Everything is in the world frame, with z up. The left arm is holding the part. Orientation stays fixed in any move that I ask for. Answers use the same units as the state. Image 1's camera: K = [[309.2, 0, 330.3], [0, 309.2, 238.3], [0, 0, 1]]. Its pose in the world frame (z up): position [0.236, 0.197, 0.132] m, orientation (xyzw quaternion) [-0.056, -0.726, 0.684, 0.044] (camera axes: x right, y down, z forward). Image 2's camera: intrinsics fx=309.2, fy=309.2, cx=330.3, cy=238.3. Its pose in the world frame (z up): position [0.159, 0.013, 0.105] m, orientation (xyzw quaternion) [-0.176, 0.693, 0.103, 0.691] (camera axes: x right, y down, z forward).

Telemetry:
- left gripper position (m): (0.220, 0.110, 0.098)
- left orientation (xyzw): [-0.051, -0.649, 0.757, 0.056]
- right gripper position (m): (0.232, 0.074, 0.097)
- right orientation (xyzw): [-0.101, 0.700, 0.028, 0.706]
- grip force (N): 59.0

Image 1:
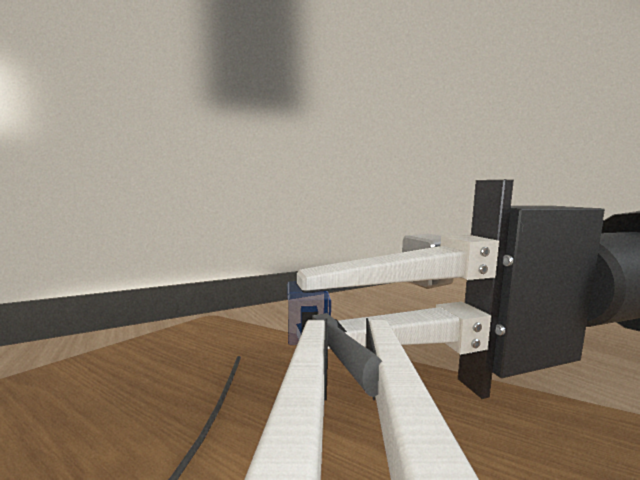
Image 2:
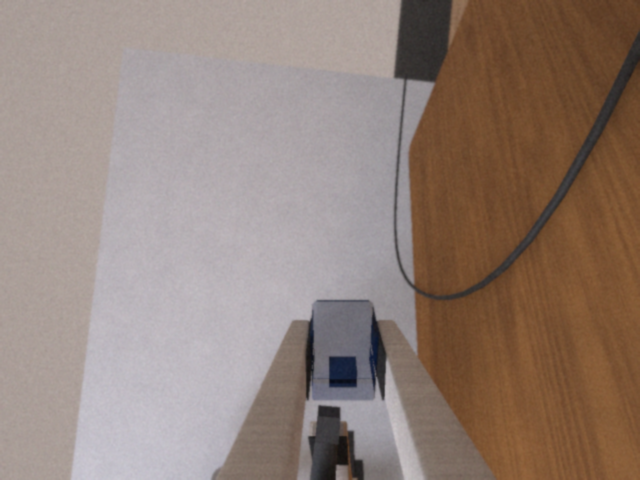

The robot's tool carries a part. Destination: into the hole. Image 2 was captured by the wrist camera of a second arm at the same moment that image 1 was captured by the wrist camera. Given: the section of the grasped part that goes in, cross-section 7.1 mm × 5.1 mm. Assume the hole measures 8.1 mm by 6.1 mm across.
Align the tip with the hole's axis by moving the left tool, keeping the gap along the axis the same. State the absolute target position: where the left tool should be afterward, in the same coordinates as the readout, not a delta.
(0.222, 0.110, 0.094)

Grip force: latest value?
59.0 N
